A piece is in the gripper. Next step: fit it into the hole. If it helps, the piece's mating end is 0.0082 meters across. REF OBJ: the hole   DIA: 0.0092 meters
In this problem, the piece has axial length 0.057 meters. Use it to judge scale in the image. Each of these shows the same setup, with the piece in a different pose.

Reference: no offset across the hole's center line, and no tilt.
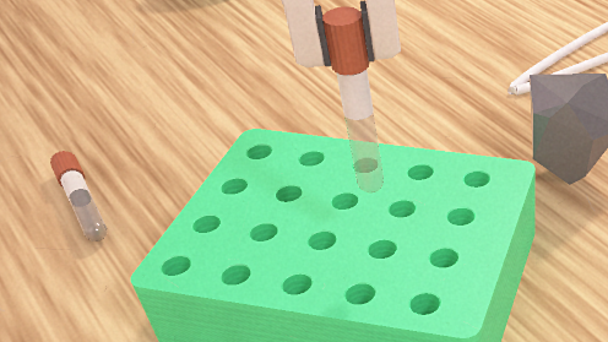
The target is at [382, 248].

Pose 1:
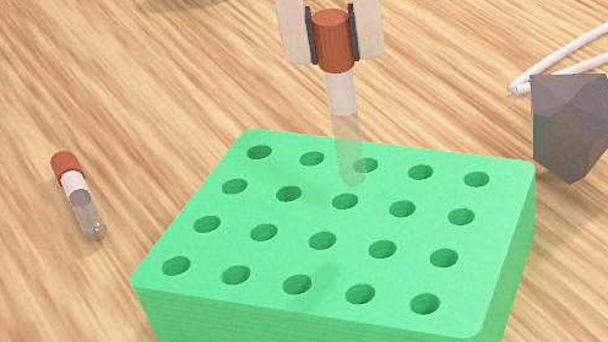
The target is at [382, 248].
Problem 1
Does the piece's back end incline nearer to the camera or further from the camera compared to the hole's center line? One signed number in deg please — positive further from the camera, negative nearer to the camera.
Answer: 0
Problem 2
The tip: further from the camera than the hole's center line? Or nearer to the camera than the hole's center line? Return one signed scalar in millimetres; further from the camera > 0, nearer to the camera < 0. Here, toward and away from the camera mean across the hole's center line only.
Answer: +12.5
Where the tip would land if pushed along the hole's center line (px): [362, 226]
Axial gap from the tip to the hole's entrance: 18.1 mm

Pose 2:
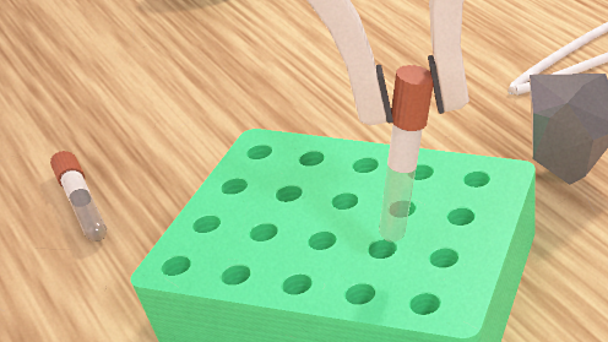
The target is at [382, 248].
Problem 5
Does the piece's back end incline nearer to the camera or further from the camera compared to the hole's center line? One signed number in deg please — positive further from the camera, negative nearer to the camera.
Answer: 0
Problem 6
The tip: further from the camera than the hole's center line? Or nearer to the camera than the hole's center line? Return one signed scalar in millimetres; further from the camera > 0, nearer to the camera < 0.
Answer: -9.1
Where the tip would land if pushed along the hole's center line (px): [395, 265]
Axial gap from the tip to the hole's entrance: 11.4 mm

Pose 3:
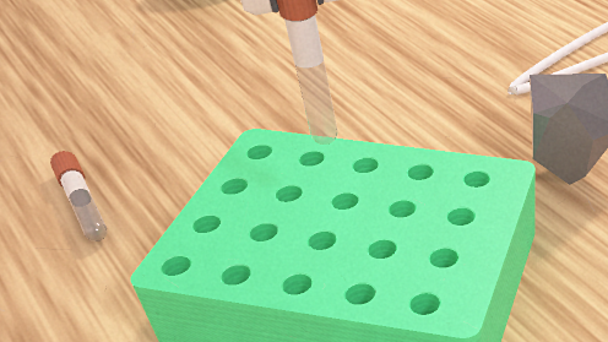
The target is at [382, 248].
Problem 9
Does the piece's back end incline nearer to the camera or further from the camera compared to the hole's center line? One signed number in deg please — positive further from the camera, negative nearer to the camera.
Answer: 0
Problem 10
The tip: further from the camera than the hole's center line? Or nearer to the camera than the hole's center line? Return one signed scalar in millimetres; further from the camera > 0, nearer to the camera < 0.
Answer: +13.7
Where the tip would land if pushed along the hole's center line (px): [344, 227]
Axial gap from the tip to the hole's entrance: 34.5 mm

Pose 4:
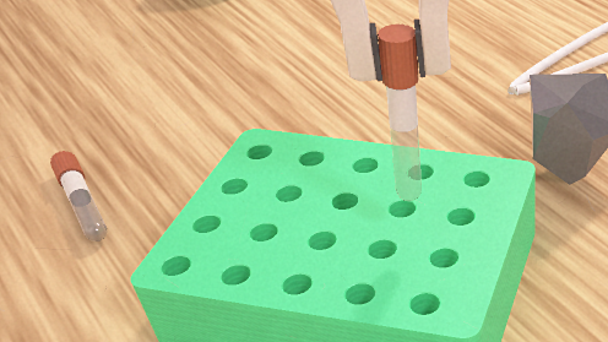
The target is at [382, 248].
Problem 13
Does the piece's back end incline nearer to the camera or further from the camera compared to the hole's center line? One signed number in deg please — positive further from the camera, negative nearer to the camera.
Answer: -1
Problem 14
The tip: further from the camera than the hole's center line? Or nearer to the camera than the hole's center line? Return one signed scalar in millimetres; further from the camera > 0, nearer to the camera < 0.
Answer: +3.1
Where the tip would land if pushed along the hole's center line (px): [414, 237]
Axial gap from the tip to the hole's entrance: 16.5 mm

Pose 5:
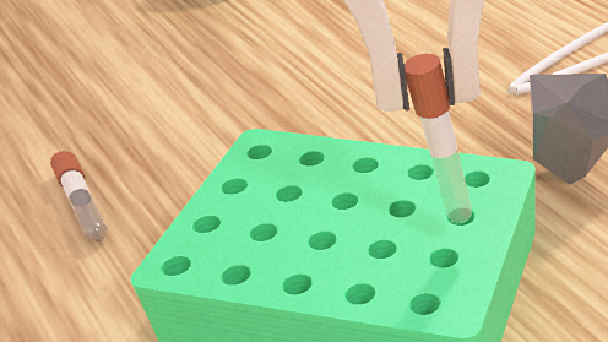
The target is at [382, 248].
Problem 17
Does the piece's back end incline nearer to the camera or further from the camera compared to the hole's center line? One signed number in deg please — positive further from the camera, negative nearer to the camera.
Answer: 0
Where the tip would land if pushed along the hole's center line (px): [463, 243]
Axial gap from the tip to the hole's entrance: 10.4 mm

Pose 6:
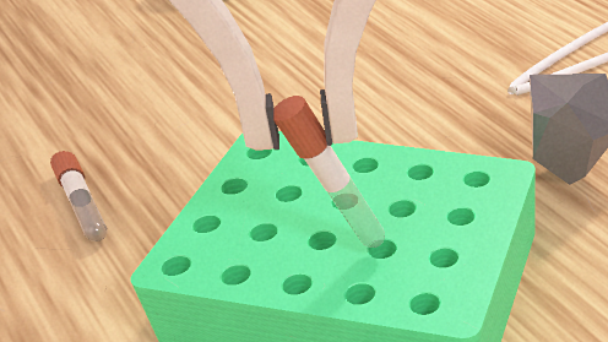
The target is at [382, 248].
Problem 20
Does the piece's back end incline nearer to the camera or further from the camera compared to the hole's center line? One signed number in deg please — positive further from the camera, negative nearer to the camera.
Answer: -1
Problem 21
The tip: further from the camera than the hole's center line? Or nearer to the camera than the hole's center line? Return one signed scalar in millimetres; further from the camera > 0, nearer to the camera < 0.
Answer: -1.2
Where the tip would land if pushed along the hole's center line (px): [378, 251]
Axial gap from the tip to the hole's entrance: 3.6 mm

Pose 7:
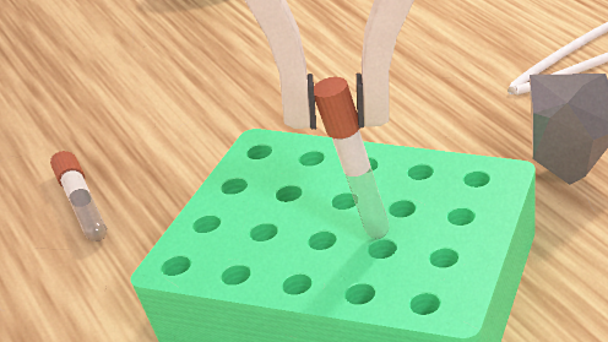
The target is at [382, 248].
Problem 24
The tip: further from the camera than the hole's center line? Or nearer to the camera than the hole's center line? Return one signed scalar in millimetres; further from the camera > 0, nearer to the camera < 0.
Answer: +5.0
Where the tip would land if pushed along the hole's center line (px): [380, 238]
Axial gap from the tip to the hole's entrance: 1.4 mm
